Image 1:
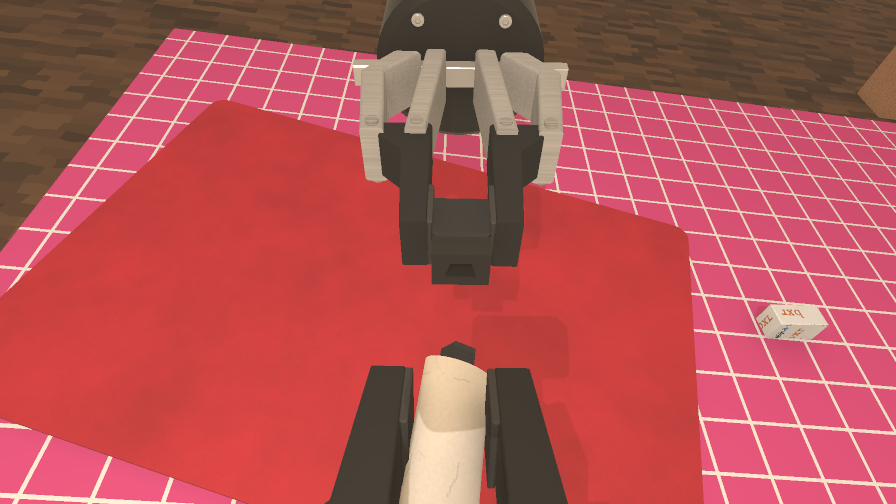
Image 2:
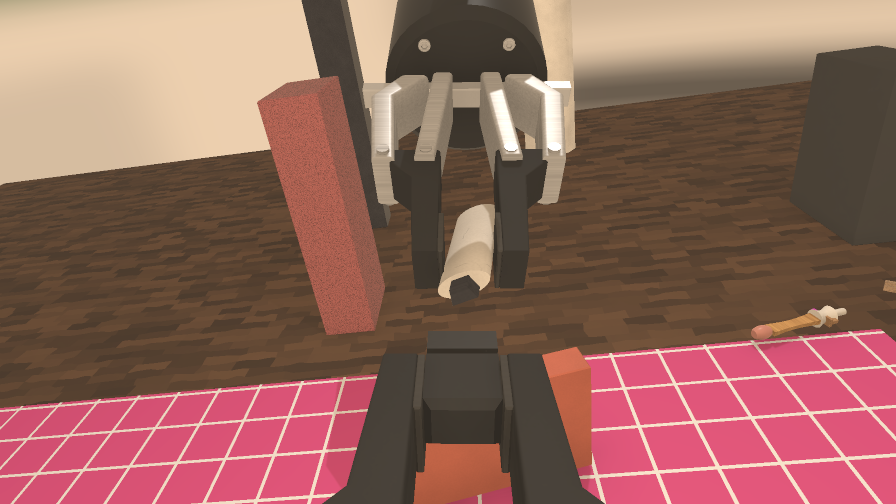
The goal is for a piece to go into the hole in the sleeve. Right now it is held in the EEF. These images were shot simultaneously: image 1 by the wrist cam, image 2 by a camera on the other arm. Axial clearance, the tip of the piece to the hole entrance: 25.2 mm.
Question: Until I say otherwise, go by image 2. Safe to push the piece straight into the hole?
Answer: No. Swing the piece's tail end 6.8° left, pivoting on its tip. Turn it 26.1° counterclockwise, as seen from its tail end. Then slide it straight in.
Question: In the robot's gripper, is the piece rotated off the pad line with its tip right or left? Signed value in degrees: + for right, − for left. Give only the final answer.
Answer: -6.8
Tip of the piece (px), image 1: (461, 349)
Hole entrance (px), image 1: (460, 270)
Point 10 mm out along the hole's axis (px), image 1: (460, 299)
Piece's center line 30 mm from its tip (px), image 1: (444, 472)
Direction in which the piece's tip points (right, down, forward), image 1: [0.13, -0.73, 0.67]
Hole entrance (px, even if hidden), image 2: (462, 352)
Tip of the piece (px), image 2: (461, 295)
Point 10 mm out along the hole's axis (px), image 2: (461, 327)
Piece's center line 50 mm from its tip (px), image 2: (476, 220)
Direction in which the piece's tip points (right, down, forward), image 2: [-0.13, 0.48, -0.86]
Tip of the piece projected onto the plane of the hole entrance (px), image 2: (462, 351)
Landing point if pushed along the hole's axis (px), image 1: (460, 270)
